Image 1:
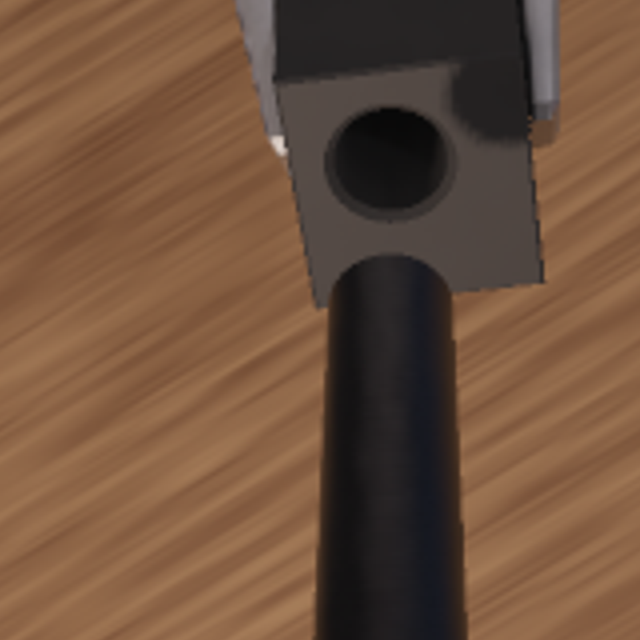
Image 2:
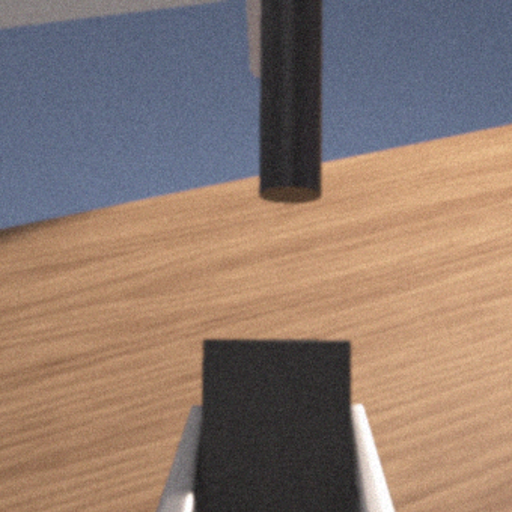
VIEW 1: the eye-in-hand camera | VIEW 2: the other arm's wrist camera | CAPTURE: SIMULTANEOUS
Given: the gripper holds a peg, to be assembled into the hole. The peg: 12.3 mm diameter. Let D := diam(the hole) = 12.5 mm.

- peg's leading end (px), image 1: (390, 308)
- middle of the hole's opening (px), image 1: (390, 164)
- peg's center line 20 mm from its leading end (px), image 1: (390, 429)
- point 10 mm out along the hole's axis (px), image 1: (390, 211)
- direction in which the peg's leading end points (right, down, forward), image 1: [0.00, -0.63, 0.77]
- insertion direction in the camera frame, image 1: [0.00, -0.63, 0.77]
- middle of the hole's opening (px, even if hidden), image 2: (289, 343)
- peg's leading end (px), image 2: (290, 195)
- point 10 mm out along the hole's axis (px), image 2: (289, 291)
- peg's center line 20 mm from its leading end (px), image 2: (290, 94)
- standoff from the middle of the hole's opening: 28.7 mm
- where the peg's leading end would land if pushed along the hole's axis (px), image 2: (289, 343)
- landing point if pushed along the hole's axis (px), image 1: (390, 164)
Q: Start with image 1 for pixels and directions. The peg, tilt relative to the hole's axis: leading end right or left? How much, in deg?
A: 0°
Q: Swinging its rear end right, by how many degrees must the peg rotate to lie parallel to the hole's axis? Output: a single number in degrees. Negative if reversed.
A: 0
